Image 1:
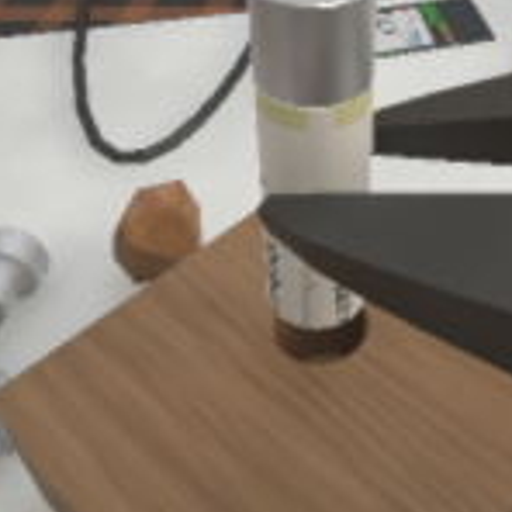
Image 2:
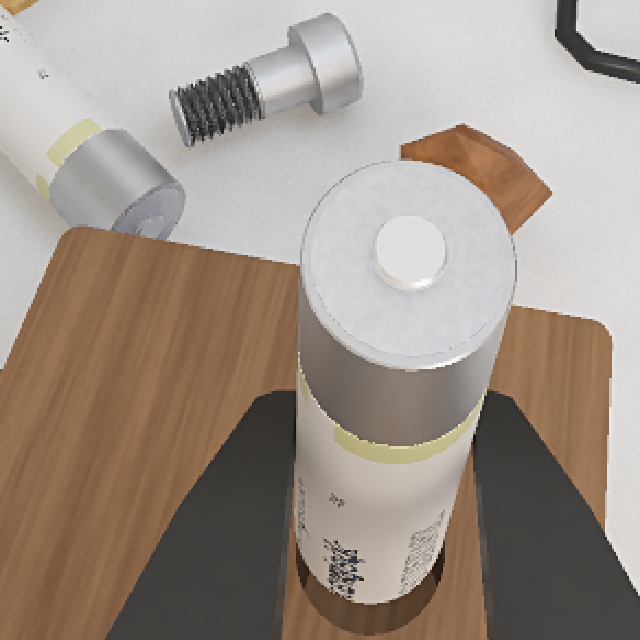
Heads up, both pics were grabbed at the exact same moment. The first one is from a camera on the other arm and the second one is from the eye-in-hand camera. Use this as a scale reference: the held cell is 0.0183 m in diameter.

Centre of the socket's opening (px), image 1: [320, 325]
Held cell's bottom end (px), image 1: [316, 291]
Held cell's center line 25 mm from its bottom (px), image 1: [314, 191]
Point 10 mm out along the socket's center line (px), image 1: [316, 291]
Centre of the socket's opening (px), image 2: [370, 546]
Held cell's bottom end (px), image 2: [369, 514]
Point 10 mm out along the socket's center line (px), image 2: [370, 515]
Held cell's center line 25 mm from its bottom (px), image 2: [381, 436]
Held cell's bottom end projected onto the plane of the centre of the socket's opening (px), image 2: [370, 545]
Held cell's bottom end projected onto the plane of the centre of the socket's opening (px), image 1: [319, 325]

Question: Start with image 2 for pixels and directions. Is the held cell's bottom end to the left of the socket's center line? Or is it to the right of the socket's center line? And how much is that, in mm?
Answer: 0 mm

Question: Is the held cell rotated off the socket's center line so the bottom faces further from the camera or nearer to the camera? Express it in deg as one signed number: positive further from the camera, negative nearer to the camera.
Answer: 3

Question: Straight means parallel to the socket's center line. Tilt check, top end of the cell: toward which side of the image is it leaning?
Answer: Right

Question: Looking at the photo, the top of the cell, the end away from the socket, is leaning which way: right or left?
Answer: right

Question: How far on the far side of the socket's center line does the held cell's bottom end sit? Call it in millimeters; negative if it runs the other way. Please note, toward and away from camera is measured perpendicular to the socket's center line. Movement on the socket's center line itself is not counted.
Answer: 0
